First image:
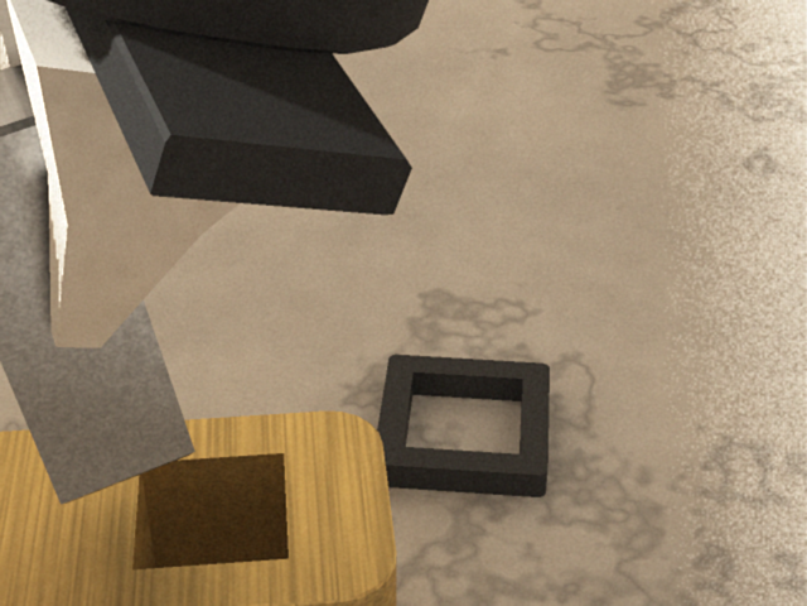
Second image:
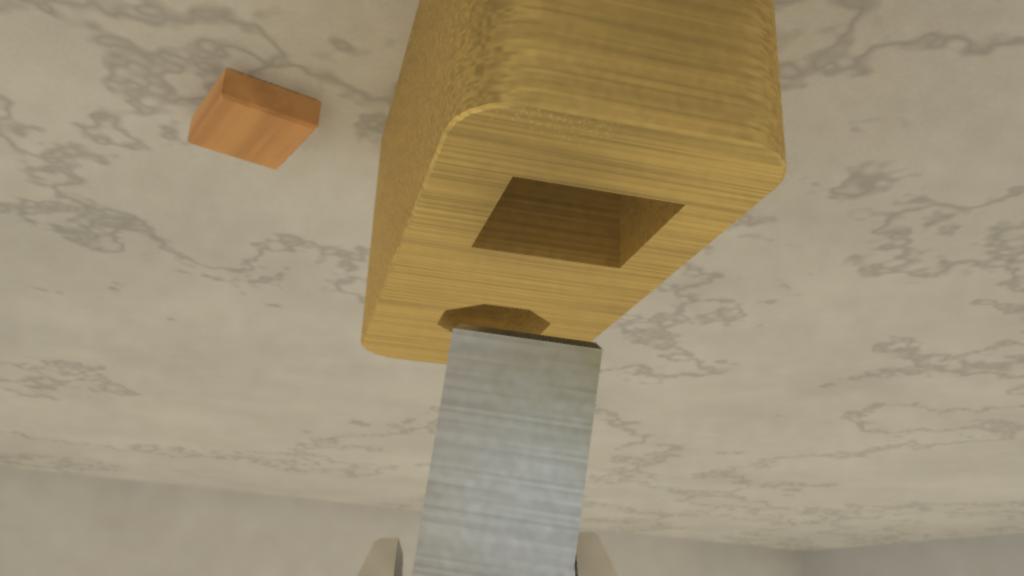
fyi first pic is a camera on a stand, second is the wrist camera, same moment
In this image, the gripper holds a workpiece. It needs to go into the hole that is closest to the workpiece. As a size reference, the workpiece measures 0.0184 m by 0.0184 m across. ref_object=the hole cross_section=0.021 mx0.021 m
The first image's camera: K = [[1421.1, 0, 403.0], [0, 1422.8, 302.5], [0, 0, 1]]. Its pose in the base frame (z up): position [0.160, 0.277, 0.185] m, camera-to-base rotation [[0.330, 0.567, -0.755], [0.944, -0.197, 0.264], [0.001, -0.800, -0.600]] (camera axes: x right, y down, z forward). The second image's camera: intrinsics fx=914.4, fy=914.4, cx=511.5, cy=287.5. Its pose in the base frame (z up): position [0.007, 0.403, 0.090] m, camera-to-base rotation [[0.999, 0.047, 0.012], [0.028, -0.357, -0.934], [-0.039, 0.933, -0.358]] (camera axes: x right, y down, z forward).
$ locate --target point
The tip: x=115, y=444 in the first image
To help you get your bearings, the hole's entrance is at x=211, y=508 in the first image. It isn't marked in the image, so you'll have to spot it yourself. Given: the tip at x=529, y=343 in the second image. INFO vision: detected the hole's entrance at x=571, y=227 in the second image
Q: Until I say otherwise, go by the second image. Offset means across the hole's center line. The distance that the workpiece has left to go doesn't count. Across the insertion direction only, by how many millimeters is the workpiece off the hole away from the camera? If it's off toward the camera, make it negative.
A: +11 mm

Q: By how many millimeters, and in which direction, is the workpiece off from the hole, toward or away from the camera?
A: 11 mm away from the camera

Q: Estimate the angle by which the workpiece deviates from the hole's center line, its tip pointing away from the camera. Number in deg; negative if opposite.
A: -9

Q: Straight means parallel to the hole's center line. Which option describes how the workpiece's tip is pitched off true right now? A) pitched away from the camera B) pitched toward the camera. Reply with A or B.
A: B

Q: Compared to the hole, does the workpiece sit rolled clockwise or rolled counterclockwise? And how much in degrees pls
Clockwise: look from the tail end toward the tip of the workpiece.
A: Counterclockwise, 17°

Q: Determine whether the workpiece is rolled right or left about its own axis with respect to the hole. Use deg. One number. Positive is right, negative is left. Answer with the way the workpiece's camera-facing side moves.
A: -17

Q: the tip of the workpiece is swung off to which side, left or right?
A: right

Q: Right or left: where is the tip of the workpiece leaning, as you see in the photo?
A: right

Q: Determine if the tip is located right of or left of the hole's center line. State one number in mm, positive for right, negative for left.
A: -5

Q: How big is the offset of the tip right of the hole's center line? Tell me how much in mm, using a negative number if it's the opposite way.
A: -5

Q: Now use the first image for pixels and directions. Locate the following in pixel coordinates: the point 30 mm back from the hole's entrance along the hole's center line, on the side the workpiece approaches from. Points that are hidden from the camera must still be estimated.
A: x=193, y=342

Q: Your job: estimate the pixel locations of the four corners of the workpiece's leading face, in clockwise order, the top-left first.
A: x=46, y=434, x=159, y=390, x=189, y=455, x=67, y=503

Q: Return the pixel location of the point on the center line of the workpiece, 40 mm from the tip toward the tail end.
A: x=19, y=192

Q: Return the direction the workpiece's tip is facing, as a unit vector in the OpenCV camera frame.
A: [0.18, 0.82, 0.55]

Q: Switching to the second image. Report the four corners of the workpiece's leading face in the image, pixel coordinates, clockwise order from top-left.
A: x=461, y=323, x=596, y=342, x=590, y=361, x=472, y=344

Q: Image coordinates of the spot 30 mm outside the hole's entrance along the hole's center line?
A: x=567, y=467

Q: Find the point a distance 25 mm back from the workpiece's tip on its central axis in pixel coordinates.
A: x=501, y=537

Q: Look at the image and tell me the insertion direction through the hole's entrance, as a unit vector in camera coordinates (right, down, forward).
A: [0.04, -0.93, 0.36]

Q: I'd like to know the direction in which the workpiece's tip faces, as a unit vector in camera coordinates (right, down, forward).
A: [0.15, -0.97, 0.21]

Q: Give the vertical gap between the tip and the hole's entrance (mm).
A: 12 mm

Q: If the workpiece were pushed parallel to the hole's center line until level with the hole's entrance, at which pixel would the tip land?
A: x=532, y=260

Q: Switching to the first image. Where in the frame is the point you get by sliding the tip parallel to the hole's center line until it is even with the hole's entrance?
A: x=126, y=506
